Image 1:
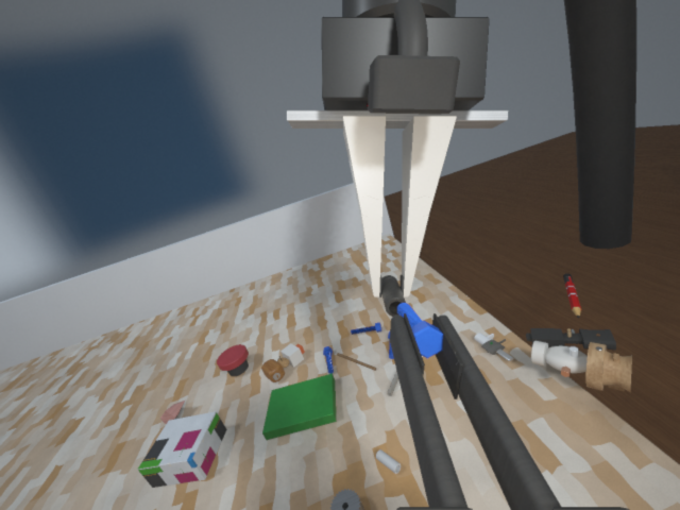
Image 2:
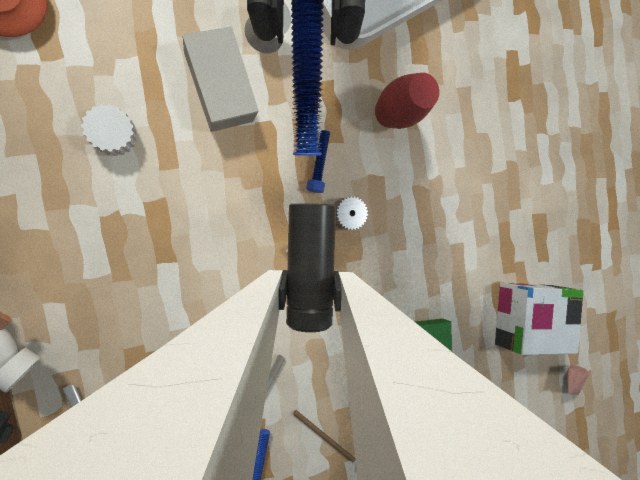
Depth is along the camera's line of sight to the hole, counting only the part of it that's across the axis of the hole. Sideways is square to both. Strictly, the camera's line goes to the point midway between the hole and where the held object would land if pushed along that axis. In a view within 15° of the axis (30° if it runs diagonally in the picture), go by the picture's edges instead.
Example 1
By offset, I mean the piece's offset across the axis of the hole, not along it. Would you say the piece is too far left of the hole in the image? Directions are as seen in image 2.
Yes
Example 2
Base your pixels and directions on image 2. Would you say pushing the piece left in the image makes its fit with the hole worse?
Yes
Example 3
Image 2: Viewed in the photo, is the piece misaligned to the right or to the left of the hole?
Left
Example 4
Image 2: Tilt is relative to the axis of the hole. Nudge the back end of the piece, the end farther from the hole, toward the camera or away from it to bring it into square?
Away from it
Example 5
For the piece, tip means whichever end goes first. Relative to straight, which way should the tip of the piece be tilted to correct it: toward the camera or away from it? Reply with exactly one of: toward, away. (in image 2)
toward
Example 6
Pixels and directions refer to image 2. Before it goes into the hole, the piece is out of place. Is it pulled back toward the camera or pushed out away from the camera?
Pulled back
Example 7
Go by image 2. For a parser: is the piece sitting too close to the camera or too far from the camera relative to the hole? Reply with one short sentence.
It is too close to the camera.
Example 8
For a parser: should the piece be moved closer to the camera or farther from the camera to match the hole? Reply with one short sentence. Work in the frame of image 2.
It should be moved farther from the camera.
